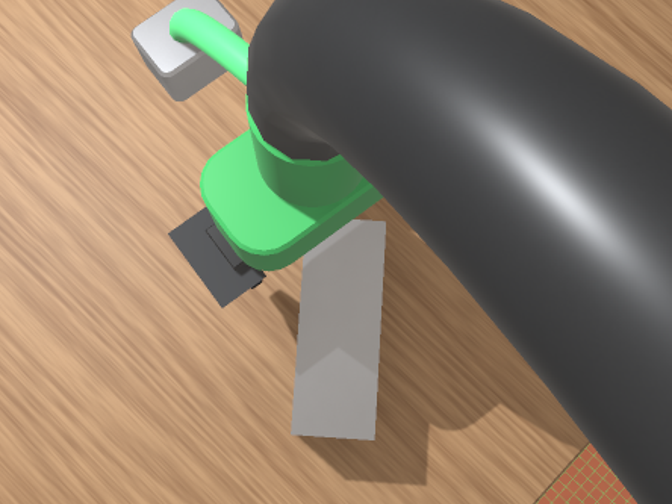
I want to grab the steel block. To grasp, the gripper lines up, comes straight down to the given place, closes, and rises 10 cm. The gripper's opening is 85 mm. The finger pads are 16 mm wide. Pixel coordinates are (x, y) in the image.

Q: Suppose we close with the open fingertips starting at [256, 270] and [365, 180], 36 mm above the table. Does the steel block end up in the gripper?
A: No.
